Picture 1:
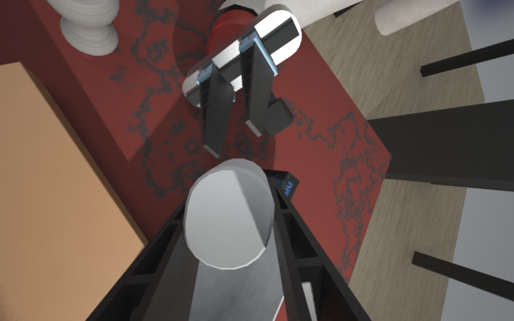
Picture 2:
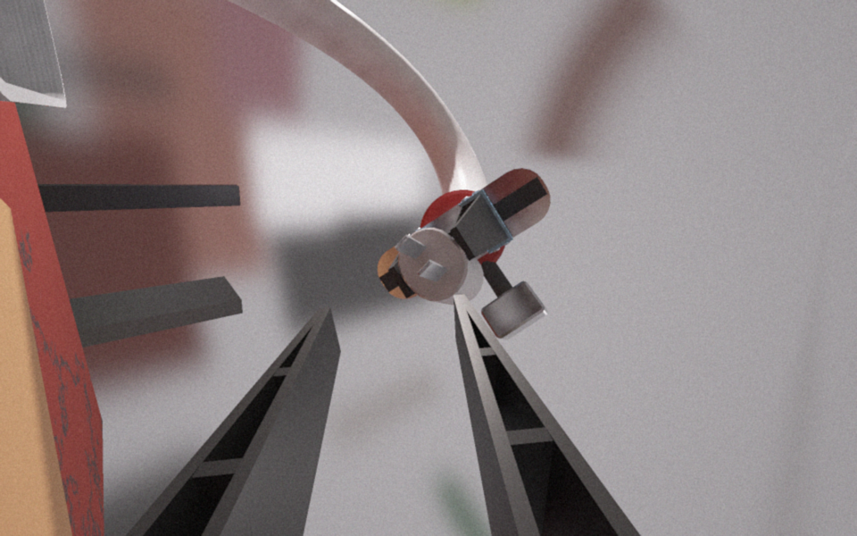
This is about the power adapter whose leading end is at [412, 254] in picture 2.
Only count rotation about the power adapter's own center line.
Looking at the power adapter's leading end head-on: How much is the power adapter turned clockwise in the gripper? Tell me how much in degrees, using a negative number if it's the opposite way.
-15
